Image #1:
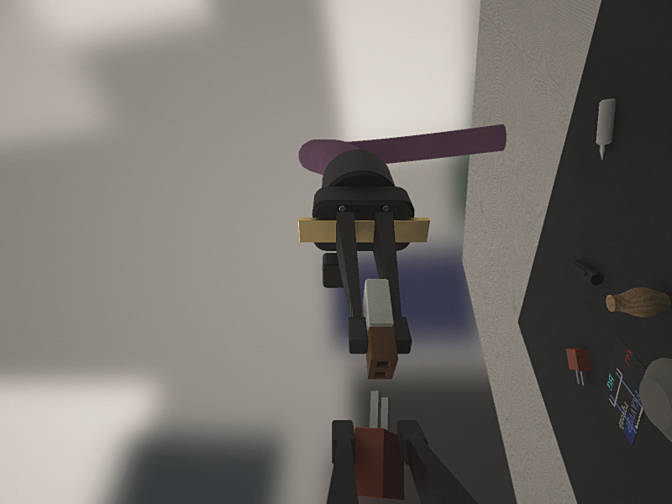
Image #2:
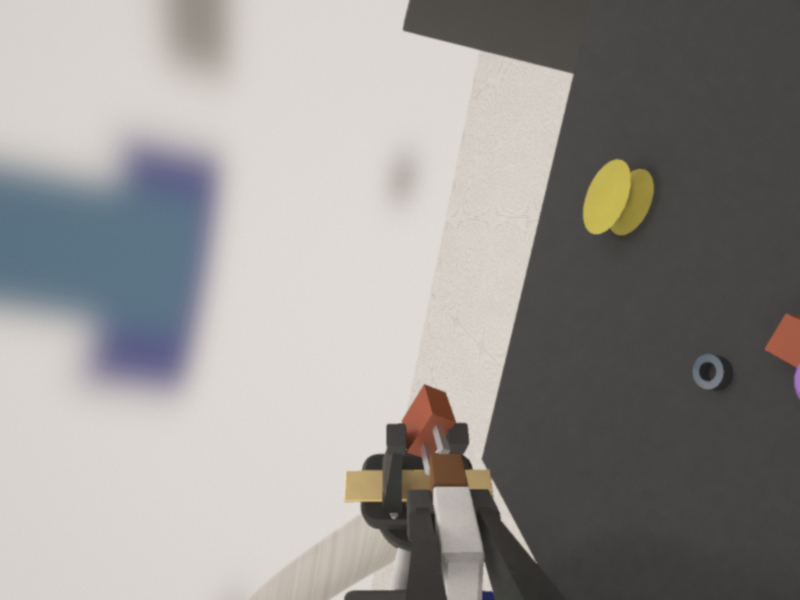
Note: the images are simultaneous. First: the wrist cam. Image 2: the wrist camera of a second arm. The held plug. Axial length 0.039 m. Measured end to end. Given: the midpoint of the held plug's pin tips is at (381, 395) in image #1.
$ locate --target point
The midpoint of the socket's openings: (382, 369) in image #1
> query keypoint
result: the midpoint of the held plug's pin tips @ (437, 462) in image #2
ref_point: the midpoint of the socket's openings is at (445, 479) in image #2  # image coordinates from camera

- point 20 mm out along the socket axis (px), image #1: (386, 412)
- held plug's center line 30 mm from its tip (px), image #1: (379, 470)
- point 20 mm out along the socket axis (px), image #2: (440, 449)
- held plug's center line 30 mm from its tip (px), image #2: (426, 417)
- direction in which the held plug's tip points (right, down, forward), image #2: [0.10, 0.39, -0.91]
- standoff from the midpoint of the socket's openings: 13 mm
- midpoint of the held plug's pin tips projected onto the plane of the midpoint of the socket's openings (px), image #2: (440, 483)
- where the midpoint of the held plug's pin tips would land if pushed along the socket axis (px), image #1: (378, 368)

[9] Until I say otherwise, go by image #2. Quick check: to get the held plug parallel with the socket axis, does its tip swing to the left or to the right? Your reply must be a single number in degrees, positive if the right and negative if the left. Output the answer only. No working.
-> -4.7

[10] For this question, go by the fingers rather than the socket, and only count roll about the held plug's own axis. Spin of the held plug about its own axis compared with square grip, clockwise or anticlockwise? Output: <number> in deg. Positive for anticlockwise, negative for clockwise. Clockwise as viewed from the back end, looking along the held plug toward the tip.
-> +27.8

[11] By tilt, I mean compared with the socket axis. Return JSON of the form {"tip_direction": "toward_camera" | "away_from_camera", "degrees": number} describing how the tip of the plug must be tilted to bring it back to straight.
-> {"tip_direction": "toward_camera", "degrees": 7.6}

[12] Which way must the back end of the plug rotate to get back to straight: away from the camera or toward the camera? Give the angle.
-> Away from the camera, 7.6°

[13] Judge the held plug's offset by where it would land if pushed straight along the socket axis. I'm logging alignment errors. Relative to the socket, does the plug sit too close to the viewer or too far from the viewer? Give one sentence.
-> It sits too far from the viewer.

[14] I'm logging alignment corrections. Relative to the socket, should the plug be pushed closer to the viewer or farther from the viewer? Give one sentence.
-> It should be pushed closer to the viewer.

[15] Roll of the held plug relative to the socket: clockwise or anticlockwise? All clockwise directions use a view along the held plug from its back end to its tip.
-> anticlockwise

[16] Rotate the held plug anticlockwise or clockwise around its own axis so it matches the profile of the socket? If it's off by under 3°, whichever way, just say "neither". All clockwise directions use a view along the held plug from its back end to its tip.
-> clockwise

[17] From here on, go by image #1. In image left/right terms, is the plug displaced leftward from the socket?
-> Yes

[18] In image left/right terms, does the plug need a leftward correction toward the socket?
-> No
